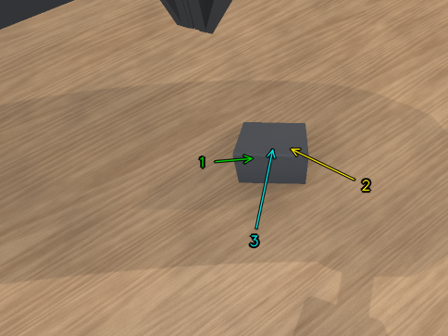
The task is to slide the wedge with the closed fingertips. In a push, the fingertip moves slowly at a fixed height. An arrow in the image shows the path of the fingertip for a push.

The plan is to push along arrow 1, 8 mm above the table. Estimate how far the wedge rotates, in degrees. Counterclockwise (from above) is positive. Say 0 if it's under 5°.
0
